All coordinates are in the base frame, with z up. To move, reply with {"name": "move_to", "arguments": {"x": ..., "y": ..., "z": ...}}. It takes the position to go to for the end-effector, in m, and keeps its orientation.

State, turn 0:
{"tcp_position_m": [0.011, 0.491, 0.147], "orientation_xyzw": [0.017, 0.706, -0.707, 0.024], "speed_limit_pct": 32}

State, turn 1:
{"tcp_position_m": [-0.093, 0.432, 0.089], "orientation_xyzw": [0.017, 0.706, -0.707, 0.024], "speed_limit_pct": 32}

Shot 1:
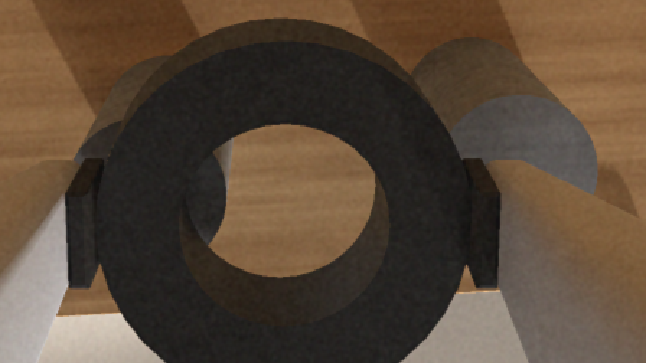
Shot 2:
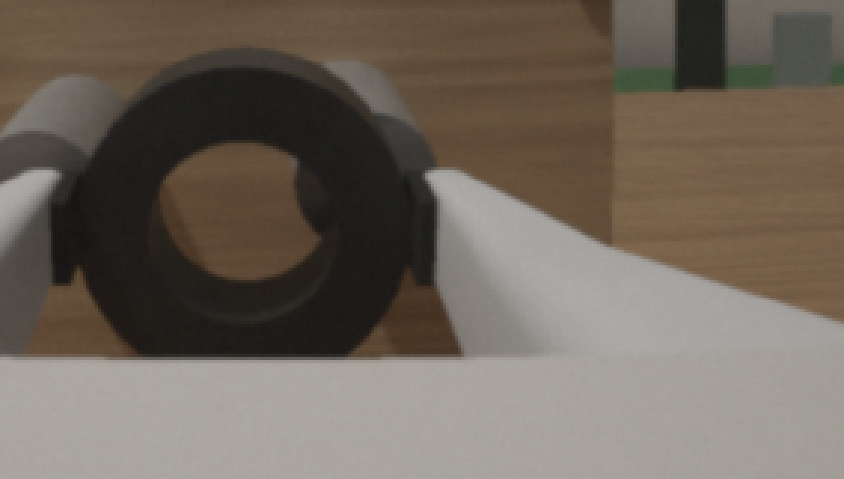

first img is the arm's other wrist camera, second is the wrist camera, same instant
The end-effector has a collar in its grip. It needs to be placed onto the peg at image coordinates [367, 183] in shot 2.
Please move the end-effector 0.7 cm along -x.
{"name": "move_to", "arguments": {"x": -0.100, "y": 0.432, "z": 0.089}}
